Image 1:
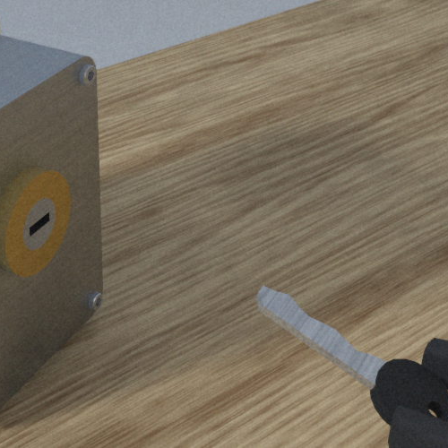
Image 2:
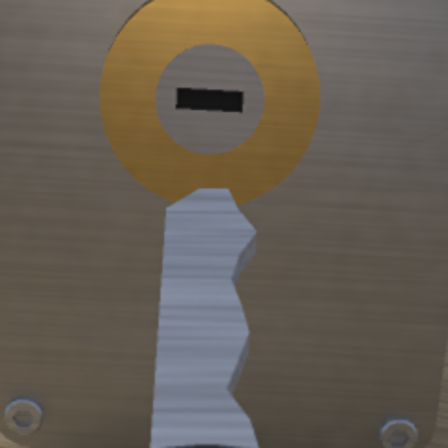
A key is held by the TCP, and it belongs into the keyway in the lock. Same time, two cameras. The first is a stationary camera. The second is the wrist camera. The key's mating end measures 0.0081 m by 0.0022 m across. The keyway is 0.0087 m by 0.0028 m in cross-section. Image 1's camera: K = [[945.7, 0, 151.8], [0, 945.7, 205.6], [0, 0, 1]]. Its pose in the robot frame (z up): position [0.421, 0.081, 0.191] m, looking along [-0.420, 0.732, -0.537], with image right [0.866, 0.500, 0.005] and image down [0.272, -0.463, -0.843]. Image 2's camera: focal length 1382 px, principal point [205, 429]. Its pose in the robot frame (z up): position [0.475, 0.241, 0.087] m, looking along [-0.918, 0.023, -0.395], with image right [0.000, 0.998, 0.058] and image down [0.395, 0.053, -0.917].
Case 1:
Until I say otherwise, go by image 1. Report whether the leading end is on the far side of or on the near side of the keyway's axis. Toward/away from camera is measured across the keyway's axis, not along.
Near side
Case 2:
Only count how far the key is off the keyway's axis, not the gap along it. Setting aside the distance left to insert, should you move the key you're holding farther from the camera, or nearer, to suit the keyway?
Farther
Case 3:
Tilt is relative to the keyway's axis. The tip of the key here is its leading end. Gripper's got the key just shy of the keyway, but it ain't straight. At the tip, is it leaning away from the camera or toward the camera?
Toward
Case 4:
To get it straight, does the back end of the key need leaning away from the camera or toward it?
Toward the camera
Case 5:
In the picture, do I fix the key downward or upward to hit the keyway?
Fix it downward in the picture.
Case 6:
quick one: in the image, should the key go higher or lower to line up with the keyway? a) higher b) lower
b
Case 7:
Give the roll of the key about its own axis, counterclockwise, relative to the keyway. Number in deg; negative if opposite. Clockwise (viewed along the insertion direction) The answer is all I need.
+3
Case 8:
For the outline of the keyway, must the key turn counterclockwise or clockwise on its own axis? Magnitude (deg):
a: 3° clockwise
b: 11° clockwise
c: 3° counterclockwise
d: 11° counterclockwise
a
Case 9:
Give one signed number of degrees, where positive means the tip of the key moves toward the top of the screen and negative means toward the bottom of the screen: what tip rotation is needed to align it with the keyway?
-16
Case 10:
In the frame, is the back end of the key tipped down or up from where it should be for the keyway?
down
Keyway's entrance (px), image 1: [39, 224]
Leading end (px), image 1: [259, 291]
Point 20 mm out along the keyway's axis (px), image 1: [104, 246]
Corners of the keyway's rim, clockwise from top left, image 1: [29, 227], [48, 211], [49, 220], [29, 236]
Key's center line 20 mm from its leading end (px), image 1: [331, 342]
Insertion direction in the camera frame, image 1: [-0.87, -0.27, 0.42]
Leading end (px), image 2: [214, 198]
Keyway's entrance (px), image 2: [209, 99]
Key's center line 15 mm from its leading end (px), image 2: [211, 308]
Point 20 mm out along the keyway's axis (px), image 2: [210, 130]
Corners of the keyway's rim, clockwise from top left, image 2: [176, 87], [244, 91], [242, 112], [175, 108]
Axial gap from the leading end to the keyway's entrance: 62.2 mm
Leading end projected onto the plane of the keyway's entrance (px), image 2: [211, 82]
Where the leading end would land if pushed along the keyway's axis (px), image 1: [39, 216]
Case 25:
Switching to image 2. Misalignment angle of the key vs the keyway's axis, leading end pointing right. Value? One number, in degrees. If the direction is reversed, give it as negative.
+1
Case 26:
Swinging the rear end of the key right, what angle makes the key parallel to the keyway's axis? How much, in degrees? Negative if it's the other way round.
+1
